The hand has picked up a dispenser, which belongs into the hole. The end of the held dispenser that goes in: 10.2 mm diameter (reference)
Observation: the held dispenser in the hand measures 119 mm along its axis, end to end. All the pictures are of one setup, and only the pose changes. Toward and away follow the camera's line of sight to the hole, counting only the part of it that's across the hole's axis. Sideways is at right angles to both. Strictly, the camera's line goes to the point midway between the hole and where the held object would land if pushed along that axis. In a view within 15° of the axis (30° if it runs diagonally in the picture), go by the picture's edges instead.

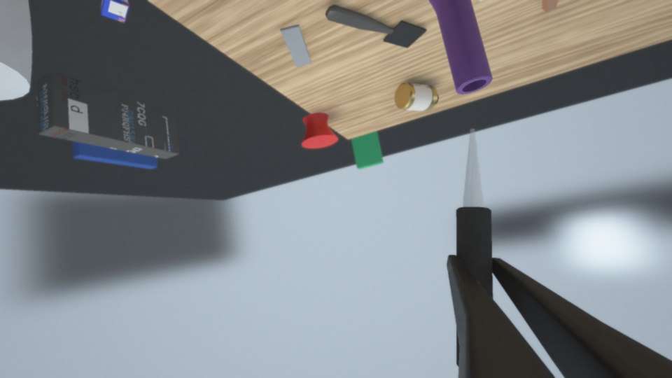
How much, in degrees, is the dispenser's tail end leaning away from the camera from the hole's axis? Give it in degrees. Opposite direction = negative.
-8
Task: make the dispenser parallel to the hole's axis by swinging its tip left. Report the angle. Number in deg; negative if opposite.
+12
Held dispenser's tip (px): (472, 129)
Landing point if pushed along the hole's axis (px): (464, 98)
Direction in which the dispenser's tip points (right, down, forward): [0.06, -0.99, 0.15]
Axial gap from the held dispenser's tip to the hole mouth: 17.7 mm

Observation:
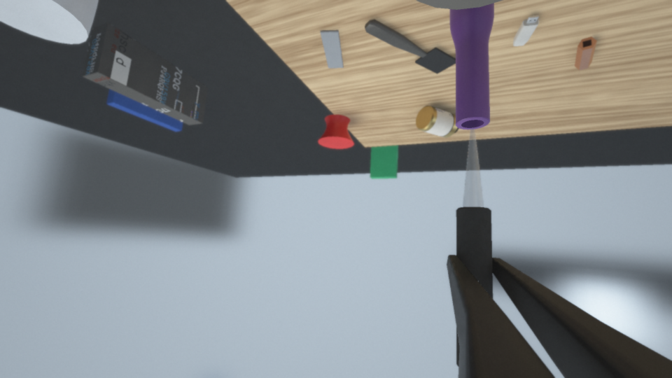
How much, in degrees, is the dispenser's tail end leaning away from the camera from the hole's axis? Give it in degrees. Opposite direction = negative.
0
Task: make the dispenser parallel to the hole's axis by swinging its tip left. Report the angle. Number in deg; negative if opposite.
0
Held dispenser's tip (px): (472, 129)
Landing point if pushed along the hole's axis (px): (472, 124)
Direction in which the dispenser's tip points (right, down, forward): [0.06, -0.99, 0.15]
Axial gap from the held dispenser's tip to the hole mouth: 3.0 mm
